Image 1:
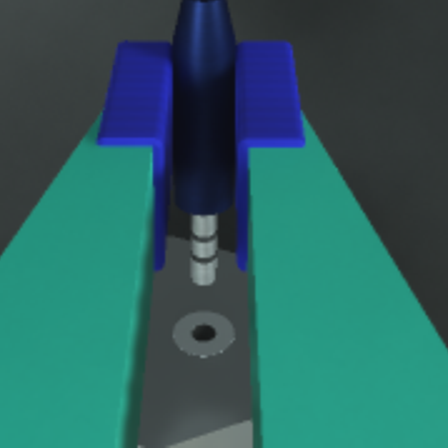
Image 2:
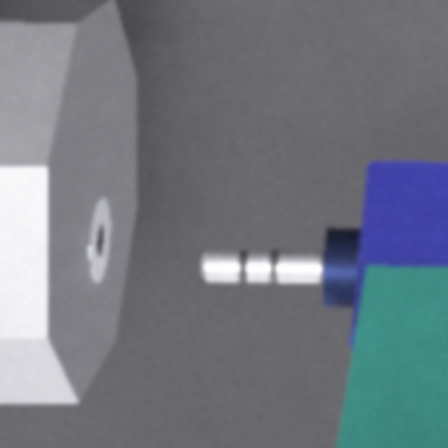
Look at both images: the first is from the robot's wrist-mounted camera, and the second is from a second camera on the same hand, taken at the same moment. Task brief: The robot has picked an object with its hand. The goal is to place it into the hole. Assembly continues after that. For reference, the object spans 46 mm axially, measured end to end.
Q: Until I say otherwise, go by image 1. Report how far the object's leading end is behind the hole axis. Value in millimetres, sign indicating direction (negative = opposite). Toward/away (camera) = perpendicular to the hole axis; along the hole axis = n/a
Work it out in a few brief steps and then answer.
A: Image 1: tip at [203, 280], hole at [203, 333]
Image 2: tip at [203, 265], hole at [100, 239]
Let g be the gap along the axis, d the offset away from image 1's camera, and s the offset to the right in image 1
s ≈ 0.0 mm
In image 1 it looks 7.1 mm out along the axis: 0.76 g + 0.65 d = 7.1
In image 2 it looks 11.7 mm out along the axis: 0.98 g + 0.16 d + 0.15 s = 11.7
Solving: g = 12.6 mm, d = -3.8 mm
Final answer: -3.8
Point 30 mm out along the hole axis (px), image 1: [203, 161]
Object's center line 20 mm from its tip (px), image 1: [204, 160]
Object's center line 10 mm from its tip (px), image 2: [291, 266]
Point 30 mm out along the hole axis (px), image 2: [357, 243]
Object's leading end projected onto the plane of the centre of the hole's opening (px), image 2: [92, 263]
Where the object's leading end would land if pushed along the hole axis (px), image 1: [203, 352]
